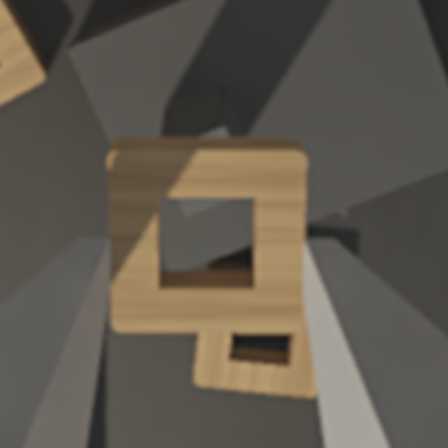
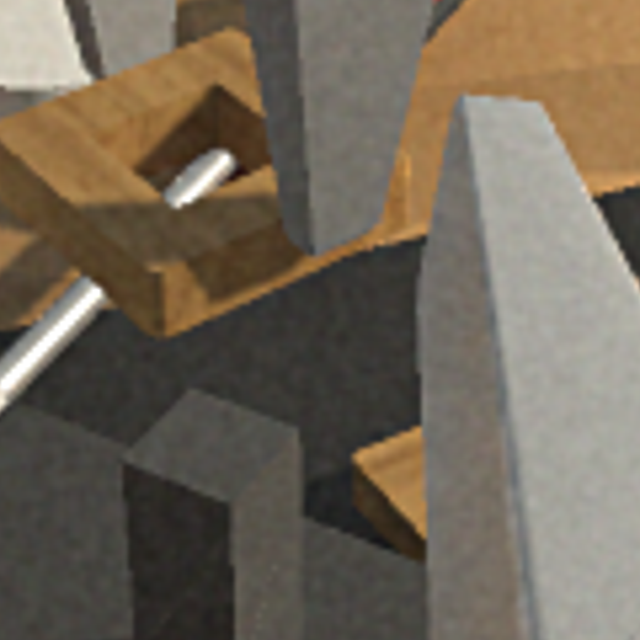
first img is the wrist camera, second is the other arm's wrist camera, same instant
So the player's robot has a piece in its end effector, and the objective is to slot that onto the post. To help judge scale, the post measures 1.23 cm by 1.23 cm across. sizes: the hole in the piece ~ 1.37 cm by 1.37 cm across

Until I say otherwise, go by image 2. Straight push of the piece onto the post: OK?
Not yet. Roll the piece 23° anticlockwise, as seen from its tail end. Then slide it straight on.
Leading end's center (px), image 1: [206, 226]
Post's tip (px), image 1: [205, 172]
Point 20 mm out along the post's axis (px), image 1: [204, 209]
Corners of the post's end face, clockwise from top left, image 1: [157, 153], [224, 126], [252, 190], [185, 217]
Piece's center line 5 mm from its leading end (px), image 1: [206, 238]
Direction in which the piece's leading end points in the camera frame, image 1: [0.03, -0.31, 0.95]
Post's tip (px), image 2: [210, 444]
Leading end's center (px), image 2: [199, 209]
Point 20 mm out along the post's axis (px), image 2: [203, 279]
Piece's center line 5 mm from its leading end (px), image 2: [197, 163]
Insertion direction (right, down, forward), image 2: [0.07, 0.84, 0.53]
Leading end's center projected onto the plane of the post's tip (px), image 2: [209, 442]
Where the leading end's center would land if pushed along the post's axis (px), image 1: [206, 172]

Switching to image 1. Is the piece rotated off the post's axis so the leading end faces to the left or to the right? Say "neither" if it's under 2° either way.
neither
